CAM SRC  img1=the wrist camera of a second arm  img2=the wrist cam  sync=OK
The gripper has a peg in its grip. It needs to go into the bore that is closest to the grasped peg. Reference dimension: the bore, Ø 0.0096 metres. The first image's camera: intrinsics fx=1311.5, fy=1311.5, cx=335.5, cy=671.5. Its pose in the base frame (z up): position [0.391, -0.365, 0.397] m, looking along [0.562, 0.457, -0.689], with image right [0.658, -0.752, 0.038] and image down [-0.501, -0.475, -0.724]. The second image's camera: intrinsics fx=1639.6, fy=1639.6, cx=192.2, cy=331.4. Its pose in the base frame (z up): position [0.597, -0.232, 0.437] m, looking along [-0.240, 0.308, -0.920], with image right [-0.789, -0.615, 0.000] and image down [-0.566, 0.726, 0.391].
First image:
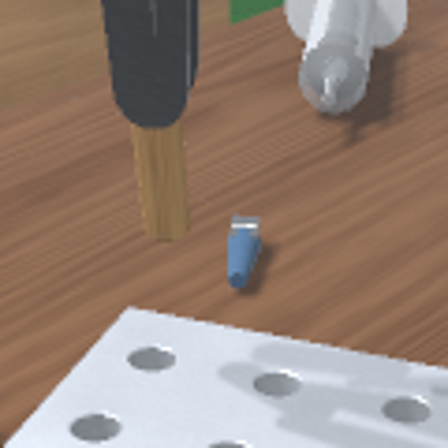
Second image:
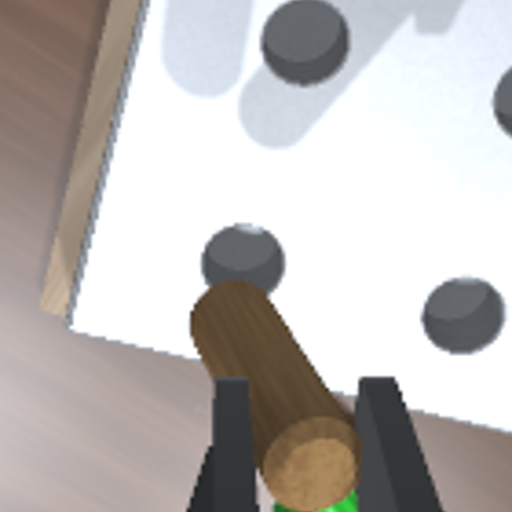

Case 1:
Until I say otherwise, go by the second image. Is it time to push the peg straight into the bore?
No. Tilt the peg's back end 11.7° to the left, pivoting on its leading end. Shift the peg 0.19 cm to the right and 0.44 cm away from the viewer. Then push it straight in.
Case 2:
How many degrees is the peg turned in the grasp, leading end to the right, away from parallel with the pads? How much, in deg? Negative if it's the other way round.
-11.8
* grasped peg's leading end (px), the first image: (168, 231)
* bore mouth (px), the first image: (152, 358)
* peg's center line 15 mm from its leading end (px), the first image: (160, 162)
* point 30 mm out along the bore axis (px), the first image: (143, 217)
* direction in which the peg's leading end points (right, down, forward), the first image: [-0.01, 0.57, 0.82]
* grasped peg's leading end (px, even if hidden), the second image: (228, 316)
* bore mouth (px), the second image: (243, 264)
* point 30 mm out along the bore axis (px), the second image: (251, 369)
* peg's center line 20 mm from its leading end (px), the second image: (278, 401)
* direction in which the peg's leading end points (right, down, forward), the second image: [-0.20, -0.39, 0.90]
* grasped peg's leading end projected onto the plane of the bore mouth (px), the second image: (224, 229)
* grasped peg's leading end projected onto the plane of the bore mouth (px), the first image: (174, 353)
